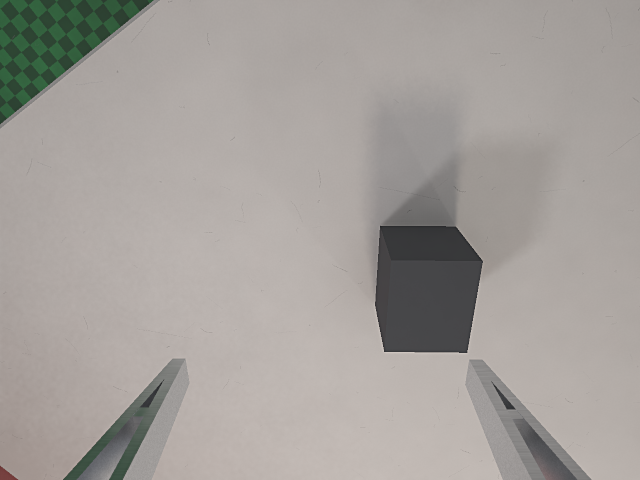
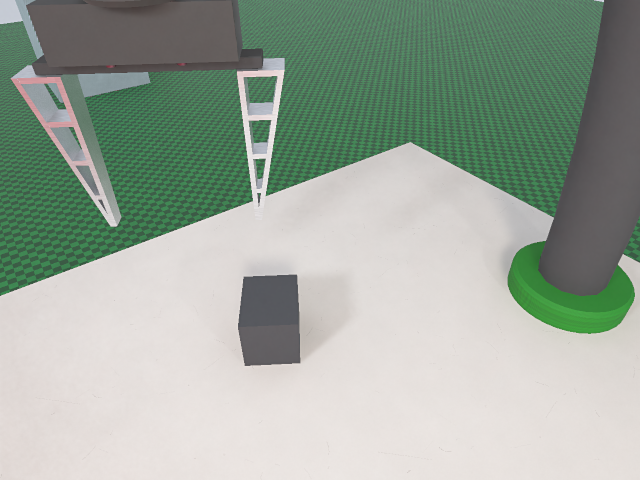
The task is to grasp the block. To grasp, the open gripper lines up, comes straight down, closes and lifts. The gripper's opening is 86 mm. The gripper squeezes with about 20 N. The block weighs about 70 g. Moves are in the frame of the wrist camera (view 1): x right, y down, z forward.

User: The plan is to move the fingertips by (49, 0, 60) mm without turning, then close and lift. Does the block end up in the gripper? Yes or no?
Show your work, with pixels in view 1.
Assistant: Open fingertips: (337, 329) and (529, 329)
Their height above the table: 45 mm
Way in: clear.
Between the pads: nothing. They close 4 mm short of it.
Answer: No
